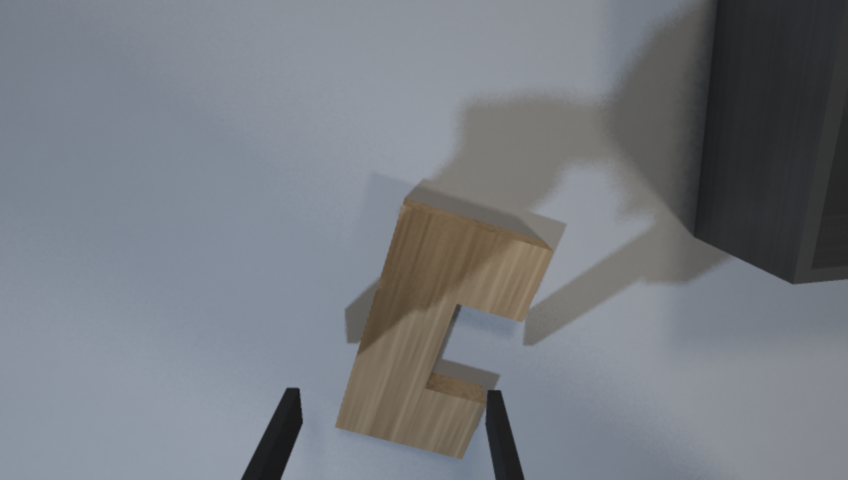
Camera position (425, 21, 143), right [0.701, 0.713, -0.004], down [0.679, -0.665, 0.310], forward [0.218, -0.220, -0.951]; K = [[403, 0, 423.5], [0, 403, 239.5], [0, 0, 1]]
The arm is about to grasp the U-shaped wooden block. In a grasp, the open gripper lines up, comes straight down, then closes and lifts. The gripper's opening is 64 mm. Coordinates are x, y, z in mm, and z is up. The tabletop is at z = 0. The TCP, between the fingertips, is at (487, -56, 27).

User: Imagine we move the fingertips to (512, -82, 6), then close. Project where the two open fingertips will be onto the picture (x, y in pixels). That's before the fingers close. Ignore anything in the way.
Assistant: (321, 439) and (471, 441)

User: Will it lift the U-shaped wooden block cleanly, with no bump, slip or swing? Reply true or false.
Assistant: false
